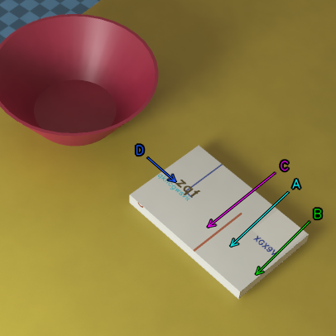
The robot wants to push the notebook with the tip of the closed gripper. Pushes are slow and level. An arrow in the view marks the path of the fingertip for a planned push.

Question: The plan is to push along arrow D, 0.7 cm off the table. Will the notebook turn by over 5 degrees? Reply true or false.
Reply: false
